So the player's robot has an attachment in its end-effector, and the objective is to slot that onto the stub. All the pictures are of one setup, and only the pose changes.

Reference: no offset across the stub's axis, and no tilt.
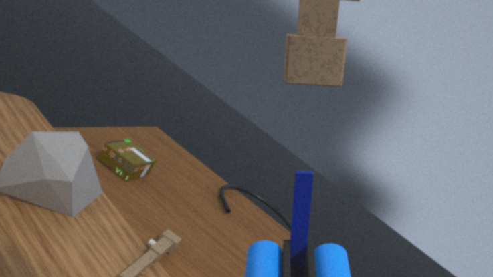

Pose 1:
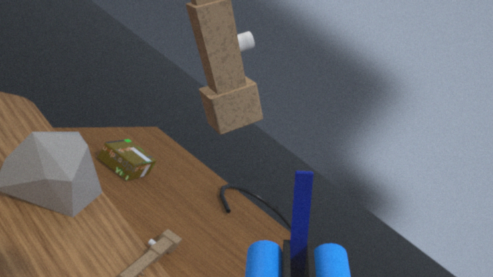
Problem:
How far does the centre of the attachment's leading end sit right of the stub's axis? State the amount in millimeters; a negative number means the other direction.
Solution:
-21.5
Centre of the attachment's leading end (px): [235, 121]
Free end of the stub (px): [304, 171]
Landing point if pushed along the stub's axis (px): [234, 151]

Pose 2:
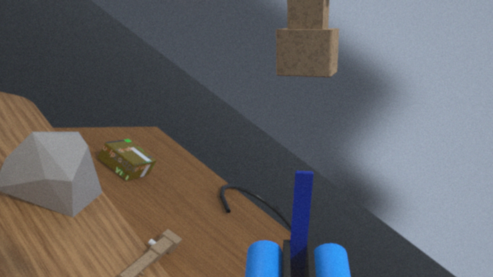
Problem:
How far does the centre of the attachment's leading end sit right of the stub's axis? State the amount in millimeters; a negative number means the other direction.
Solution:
-1.4
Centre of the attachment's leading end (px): [307, 74]
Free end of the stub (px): [304, 171]
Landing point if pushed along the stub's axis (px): [300, 166]

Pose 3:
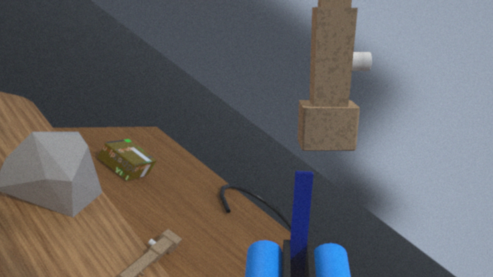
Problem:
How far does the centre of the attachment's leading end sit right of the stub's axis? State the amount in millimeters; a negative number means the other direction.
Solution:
+5.3
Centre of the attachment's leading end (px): [325, 145]
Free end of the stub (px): [304, 171]
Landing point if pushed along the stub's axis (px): [322, 173]
